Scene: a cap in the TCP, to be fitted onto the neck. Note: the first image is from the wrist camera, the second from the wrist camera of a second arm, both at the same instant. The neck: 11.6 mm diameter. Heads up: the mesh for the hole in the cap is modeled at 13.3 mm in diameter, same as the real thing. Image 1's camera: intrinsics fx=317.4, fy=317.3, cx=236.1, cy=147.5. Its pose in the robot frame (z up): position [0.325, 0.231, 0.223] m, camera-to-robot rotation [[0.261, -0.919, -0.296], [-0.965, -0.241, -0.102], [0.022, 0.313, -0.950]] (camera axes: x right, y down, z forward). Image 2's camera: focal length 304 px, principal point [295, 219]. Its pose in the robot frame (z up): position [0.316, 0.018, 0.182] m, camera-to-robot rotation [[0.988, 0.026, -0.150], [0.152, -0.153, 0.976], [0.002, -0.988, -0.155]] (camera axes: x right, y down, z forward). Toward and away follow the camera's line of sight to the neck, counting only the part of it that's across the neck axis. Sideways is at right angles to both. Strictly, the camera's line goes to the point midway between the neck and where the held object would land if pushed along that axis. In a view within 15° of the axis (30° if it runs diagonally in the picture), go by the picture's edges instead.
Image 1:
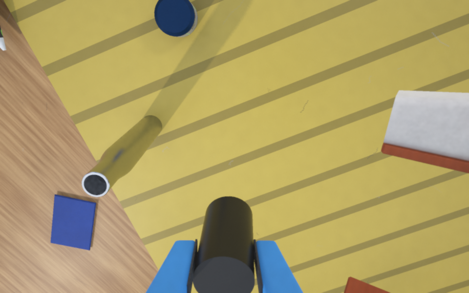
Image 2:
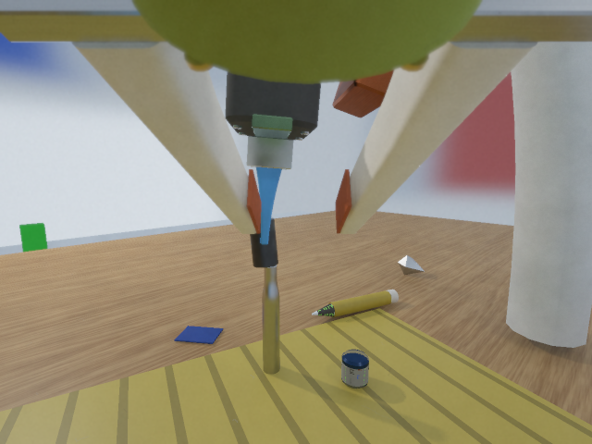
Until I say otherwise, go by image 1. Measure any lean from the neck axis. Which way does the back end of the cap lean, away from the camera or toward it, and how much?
Away from the camera, 5.4 degrees.

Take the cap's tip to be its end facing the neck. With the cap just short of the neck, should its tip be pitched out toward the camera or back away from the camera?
Back away from the camera

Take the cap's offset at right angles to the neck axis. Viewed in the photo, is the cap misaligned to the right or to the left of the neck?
Right
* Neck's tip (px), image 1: [95, 184]
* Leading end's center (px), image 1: [229, 216]
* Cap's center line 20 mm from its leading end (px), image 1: [225, 253]
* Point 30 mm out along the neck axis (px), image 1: [58, 223]
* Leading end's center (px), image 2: [265, 264]
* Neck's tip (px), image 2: [270, 265]
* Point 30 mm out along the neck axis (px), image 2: [270, 232]
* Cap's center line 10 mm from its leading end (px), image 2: [264, 250]
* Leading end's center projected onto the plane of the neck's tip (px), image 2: [266, 289]
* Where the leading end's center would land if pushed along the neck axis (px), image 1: [229, 193]
